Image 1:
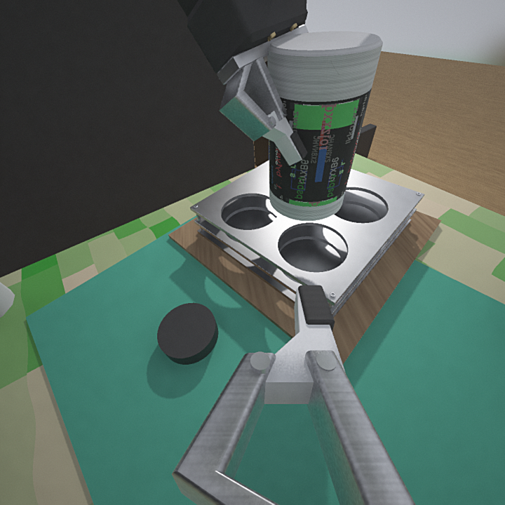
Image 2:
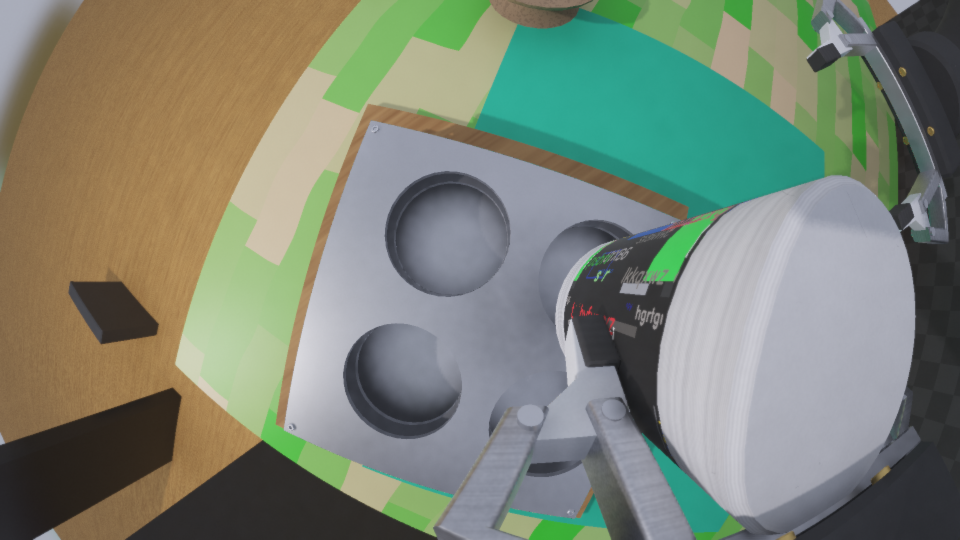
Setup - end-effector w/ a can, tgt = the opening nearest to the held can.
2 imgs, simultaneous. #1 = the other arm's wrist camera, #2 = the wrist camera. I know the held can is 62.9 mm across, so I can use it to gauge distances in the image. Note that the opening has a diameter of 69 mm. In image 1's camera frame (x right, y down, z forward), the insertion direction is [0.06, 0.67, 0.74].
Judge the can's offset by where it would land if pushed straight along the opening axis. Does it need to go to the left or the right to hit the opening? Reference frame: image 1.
right
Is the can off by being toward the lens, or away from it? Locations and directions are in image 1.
Away from the lens, 7 mm.
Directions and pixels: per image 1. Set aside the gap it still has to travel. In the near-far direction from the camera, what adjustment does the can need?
Move it nearer the camera.
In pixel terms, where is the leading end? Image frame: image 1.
[305, 199]
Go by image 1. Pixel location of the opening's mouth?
[312, 245]
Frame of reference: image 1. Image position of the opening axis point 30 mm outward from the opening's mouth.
[316, 222]
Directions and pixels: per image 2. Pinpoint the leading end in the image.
[625, 314]
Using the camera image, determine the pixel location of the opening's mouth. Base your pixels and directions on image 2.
[599, 281]
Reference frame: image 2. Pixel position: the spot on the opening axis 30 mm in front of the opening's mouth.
[619, 281]
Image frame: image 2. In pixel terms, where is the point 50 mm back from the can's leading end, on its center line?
[690, 330]
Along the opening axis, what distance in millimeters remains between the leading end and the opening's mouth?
48 mm
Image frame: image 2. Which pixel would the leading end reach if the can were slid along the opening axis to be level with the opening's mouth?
[591, 306]
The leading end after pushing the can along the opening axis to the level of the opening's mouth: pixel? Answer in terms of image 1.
[300, 238]
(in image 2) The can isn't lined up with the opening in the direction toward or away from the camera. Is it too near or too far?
Too near
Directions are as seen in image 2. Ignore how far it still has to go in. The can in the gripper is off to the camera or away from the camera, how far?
To the camera, 3 mm.
